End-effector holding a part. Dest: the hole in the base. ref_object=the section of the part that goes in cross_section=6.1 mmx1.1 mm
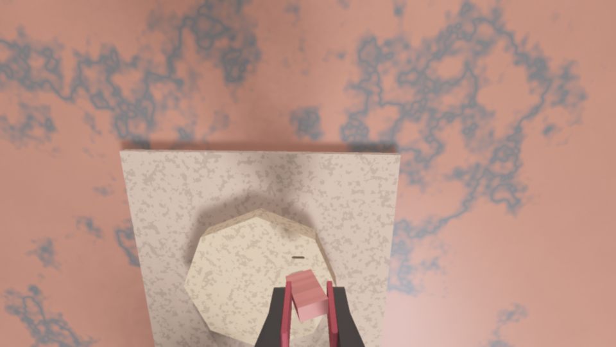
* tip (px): (296, 272)
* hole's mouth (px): (298, 257)
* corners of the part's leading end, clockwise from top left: (290, 273), (302, 269), (303, 271), (290, 275)
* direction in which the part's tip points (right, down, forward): [-0.26, -0.12, 0.96]
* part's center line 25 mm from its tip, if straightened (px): (292, 314)
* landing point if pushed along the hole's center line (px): (298, 257)
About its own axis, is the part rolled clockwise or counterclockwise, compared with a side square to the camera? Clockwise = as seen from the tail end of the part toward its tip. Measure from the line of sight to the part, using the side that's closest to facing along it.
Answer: clockwise
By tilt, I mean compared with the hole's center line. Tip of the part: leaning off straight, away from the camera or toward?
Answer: Away
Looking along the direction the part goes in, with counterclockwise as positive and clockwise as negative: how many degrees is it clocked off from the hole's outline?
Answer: 9°
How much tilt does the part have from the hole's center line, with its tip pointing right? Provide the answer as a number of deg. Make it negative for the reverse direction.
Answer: -15
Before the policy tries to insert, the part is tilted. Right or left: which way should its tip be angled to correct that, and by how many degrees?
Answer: Right, 15 degrees
